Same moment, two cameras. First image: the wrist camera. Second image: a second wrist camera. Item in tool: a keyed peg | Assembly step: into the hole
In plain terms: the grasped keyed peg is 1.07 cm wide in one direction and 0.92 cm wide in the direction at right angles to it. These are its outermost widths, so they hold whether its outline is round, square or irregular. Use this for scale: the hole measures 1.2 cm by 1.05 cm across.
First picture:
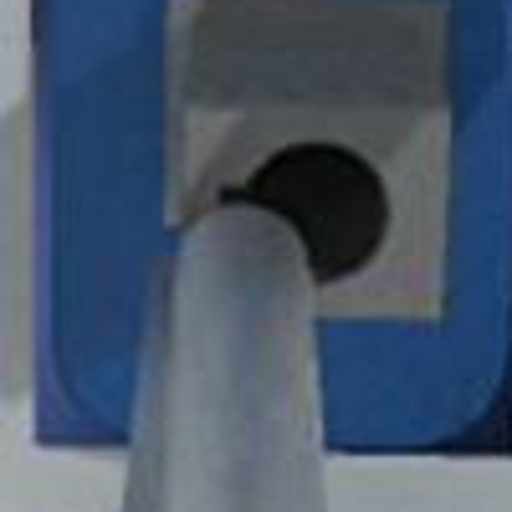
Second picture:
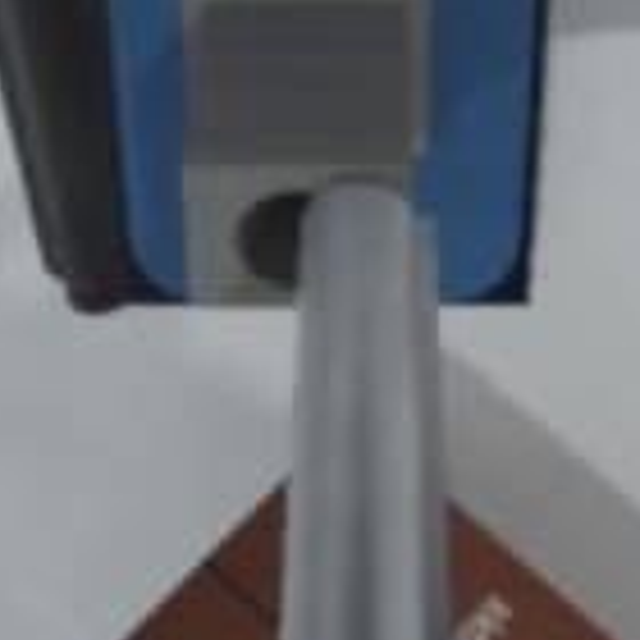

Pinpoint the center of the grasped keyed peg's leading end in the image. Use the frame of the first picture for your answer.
[241, 266]

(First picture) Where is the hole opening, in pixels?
[313, 215]

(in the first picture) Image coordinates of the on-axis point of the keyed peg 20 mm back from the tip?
[241, 386]

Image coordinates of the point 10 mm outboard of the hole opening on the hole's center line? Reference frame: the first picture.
[319, 266]

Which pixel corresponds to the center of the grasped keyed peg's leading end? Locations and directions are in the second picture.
[358, 225]

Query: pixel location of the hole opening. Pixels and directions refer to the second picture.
[298, 242]

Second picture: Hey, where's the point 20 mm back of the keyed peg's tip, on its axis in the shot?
[356, 401]

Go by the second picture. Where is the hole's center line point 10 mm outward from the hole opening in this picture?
[294, 324]

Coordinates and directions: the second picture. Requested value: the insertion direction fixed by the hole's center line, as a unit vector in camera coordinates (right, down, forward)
[0.00, -0.58, 0.81]

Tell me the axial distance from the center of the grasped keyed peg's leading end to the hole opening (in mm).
1.7

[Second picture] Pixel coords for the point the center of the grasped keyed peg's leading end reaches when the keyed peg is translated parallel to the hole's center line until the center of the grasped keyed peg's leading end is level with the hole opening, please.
[358, 211]

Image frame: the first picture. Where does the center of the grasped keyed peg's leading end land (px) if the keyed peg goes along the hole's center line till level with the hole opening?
[241, 257]

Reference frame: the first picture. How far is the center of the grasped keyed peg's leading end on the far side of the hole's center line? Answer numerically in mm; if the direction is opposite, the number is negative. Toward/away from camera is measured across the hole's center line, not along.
2.9

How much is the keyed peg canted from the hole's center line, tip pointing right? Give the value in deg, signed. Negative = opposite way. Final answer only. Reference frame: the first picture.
0

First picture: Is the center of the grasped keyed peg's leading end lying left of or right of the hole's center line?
Left

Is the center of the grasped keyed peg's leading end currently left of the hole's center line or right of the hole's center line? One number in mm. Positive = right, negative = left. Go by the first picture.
-5.2

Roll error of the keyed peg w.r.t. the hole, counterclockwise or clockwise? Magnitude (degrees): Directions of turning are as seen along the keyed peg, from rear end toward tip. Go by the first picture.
0°
